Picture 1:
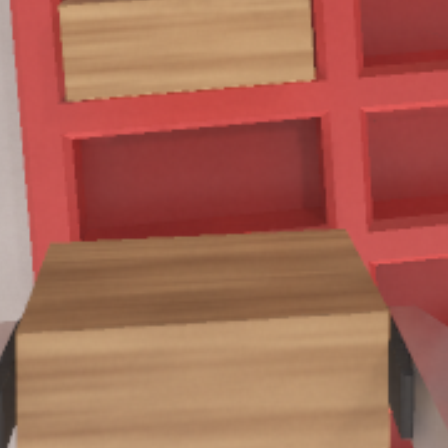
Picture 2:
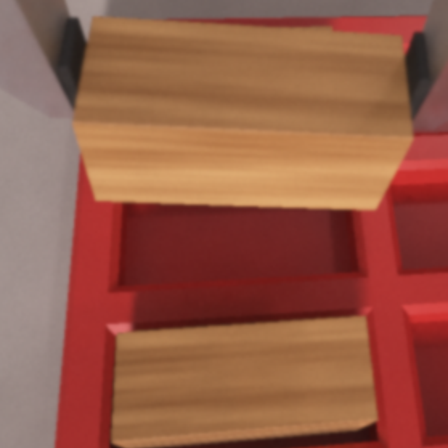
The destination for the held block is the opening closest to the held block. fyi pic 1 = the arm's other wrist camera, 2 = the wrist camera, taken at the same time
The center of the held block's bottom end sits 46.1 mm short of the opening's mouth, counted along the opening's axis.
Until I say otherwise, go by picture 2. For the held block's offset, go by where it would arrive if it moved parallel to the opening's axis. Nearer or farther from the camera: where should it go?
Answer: farther
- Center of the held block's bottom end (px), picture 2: (240, 157)
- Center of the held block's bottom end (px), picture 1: (200, 292)
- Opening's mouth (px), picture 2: (239, 223)
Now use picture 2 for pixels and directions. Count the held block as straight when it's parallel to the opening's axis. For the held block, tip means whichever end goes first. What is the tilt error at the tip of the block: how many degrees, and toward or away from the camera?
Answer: 3° toward the camera
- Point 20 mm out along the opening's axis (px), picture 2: (239, 196)
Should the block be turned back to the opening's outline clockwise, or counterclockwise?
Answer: counterclockwise
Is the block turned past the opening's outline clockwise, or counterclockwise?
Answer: clockwise
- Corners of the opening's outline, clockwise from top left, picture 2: (122, 179), (348, 169), (360, 270), (116, 284)
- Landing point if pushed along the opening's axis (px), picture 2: (239, 228)
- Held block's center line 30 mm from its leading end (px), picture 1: (207, 391)
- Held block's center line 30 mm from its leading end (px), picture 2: (249, 77)
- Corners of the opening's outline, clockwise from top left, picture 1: (70, 141), (322, 119), (329, 228), (79, 253)
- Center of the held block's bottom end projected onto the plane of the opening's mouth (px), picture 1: (201, 191)
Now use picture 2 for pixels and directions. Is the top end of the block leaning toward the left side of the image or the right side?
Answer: Right side
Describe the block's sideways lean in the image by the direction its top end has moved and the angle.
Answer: Right, 2°
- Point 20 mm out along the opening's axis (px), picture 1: (201, 222)
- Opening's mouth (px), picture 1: (201, 185)
